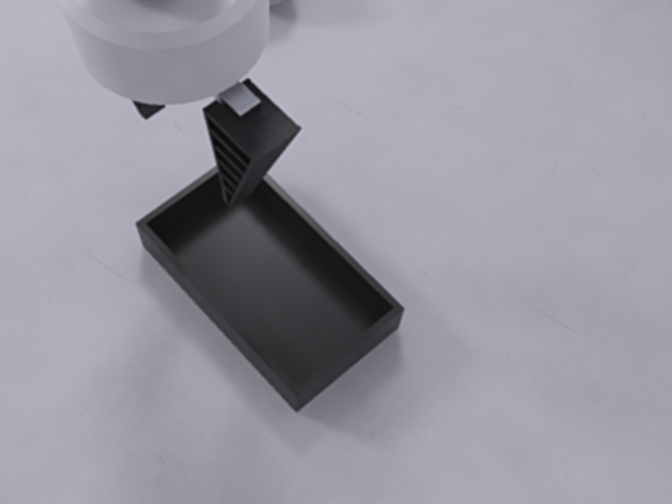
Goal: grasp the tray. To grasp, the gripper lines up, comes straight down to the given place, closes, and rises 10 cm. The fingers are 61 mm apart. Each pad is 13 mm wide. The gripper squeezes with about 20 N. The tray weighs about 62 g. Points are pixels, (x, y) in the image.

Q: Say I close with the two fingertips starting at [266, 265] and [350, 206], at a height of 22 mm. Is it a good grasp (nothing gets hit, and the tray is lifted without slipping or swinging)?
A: Yes
